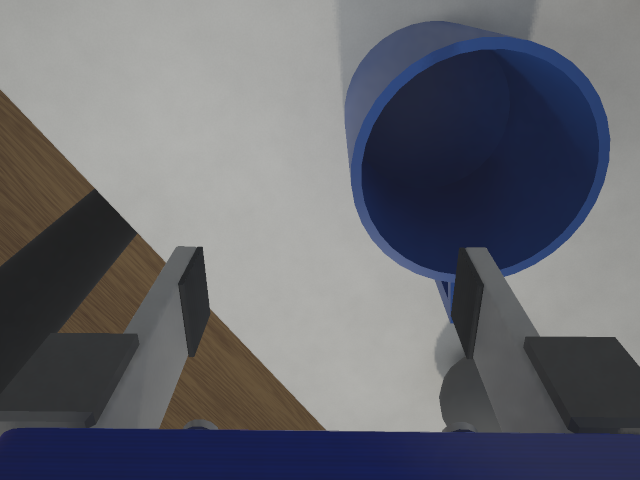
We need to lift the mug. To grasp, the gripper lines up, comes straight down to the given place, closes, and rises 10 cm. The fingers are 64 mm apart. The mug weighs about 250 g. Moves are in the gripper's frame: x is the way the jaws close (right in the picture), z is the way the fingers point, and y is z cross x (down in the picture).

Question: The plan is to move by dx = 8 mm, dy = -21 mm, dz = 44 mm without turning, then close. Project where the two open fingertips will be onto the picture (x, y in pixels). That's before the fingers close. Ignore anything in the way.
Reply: (256, 155) and (458, 156)

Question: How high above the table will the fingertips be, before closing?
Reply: 104 mm

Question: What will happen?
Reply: The fingers miss it, and close on air.
